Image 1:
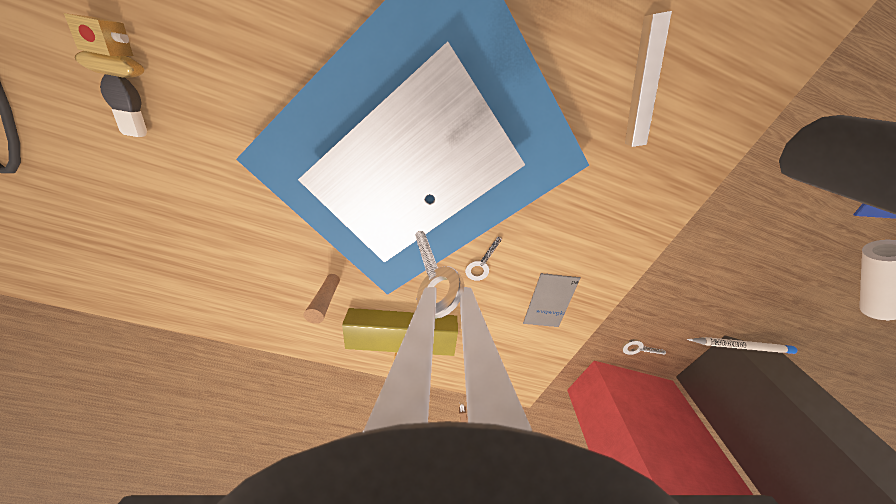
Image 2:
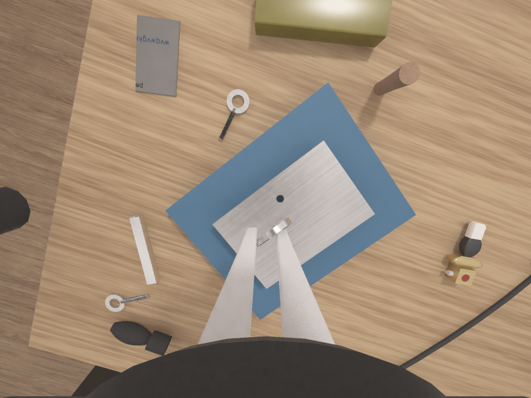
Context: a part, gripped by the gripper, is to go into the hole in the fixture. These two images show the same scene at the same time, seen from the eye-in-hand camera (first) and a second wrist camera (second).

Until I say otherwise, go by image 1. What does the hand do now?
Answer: Tilt the part's rear end 17 degrees left and 6 degrees to the near side, pivoting on its tip. Shift the part 2.5 mm right and 3.0 mm to the far side. Then guide it straight in.
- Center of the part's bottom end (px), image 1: (420, 234)
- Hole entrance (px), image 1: (429, 199)
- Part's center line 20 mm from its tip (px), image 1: (429, 262)
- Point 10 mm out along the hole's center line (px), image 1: (428, 206)
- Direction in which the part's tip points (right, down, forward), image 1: [-0.27, -0.63, 0.73]
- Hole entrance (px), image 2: (280, 199)
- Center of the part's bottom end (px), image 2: (287, 221)
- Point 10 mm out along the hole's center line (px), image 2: (280, 201)
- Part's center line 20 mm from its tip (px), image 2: (280, 226)
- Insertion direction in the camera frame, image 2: [0.00, -0.20, 0.98]
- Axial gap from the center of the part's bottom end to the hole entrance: 51.1 mm
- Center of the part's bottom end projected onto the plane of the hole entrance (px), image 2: (282, 203)
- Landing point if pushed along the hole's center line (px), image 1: (426, 194)
